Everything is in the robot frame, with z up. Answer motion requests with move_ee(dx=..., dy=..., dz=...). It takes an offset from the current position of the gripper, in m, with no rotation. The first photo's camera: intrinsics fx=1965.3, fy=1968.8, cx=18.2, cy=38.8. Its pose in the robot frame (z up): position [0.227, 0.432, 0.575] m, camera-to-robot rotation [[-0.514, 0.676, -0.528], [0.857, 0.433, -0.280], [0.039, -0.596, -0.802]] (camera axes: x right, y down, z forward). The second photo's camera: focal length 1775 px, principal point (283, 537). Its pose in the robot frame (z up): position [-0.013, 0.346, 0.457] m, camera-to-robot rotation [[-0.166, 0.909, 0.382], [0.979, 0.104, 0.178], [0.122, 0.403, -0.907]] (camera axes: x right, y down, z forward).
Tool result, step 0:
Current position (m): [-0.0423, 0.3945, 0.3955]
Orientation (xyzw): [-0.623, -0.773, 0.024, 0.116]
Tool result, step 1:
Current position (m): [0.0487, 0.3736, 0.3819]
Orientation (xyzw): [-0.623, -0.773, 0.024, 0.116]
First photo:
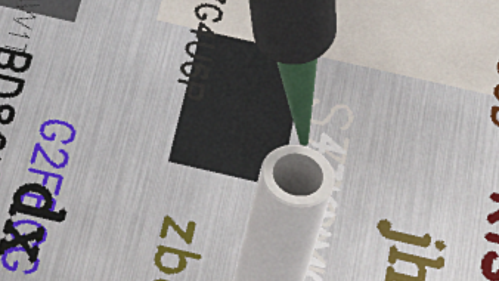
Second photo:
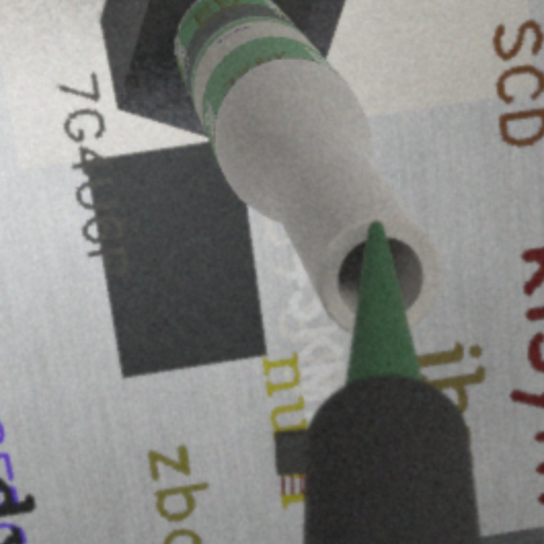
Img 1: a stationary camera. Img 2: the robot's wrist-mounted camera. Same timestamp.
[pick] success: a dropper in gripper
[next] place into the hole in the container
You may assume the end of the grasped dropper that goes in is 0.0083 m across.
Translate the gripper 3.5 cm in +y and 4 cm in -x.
move_ee(dx=-0.0400, dy=0.0350, dz=0.0000)
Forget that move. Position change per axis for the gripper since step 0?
[0.0910, -0.0209, -0.0136]
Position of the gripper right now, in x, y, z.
[0.0487, 0.3736, 0.3819]
